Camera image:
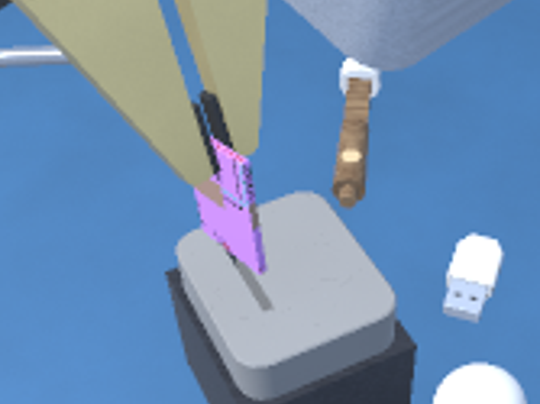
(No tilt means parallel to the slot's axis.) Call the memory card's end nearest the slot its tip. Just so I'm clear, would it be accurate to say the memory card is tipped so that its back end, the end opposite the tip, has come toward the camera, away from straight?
No
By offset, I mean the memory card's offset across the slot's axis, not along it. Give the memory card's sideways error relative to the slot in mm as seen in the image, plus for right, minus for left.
-3 mm
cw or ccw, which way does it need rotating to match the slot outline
cw
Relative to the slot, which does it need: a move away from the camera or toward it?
toward
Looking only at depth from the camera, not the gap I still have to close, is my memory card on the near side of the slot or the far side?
It's on the far side.
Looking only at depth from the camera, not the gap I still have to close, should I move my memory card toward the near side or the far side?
Toward the near side.
